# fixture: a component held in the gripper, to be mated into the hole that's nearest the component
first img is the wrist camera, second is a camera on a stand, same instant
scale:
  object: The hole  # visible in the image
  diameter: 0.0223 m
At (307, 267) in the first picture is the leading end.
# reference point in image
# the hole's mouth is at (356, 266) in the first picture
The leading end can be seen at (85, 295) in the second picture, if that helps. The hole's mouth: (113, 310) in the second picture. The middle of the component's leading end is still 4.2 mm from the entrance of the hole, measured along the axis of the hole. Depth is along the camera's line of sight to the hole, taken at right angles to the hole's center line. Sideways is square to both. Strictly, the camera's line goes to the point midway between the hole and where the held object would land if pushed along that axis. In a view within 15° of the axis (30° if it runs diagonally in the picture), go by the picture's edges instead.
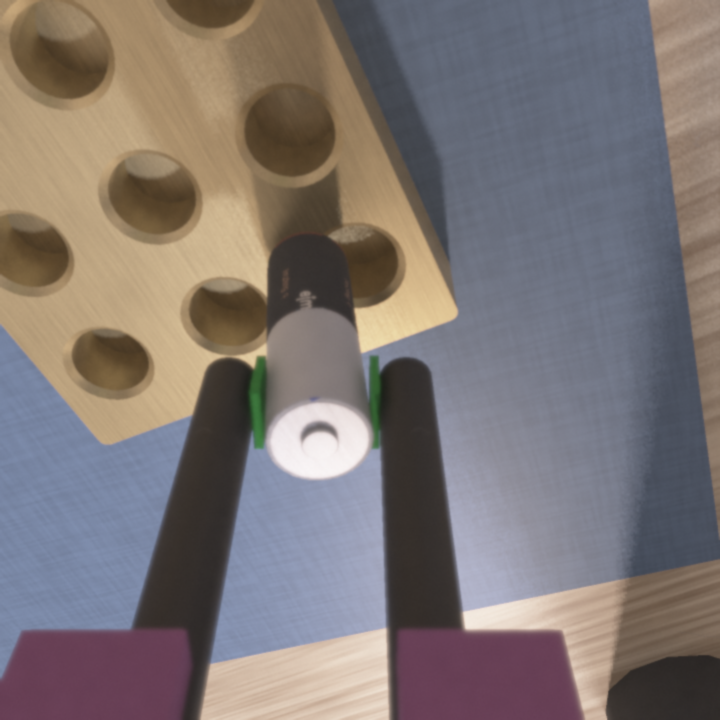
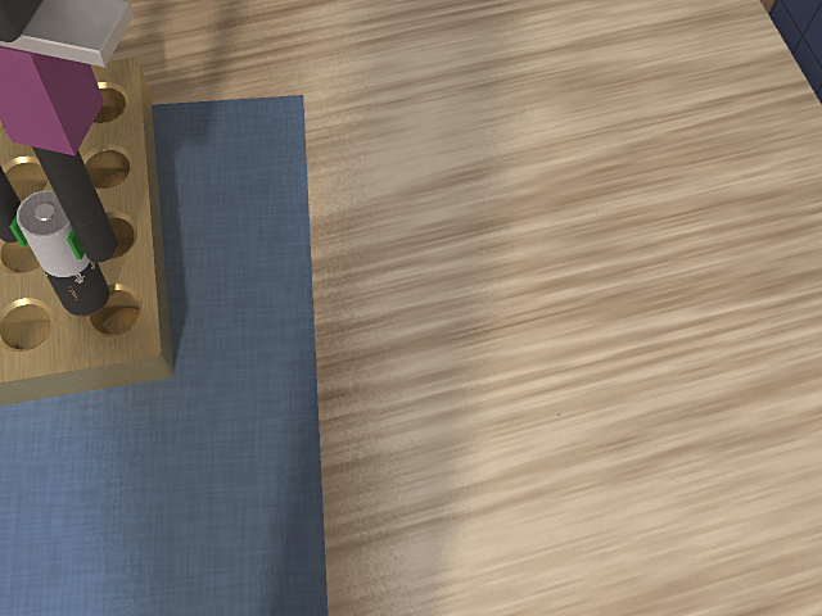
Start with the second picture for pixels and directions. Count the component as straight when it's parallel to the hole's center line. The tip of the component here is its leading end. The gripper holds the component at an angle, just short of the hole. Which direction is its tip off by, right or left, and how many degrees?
Left, 4 degrees
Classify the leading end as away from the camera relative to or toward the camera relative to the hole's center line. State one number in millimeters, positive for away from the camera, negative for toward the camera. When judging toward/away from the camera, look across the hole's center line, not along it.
11.3
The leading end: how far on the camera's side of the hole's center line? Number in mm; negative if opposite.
-11.3
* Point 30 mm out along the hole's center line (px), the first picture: (356, 330)
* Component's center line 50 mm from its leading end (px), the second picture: (58, 239)
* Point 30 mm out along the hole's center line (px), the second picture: (93, 279)
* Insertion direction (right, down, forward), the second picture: [-0.01, 0.44, 0.90]
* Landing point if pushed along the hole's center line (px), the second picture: (88, 299)
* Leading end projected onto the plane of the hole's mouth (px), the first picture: (308, 259)
